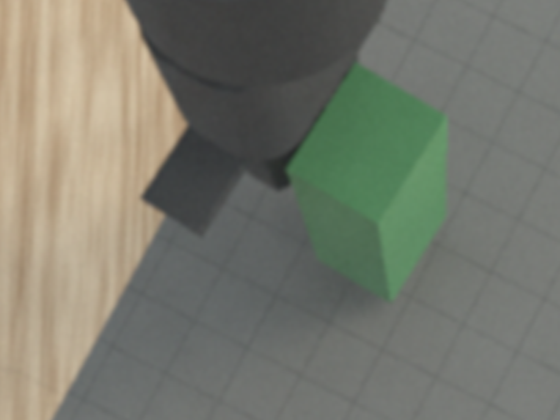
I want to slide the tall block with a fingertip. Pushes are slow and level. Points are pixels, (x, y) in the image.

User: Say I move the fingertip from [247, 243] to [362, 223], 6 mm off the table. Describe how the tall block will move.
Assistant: It slides along with almost no turn.
